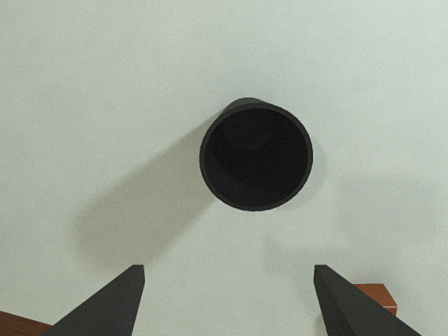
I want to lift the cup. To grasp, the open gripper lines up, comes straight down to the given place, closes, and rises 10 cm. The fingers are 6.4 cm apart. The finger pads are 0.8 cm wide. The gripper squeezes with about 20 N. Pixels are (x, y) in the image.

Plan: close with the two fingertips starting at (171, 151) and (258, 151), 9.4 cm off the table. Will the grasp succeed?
Yes.
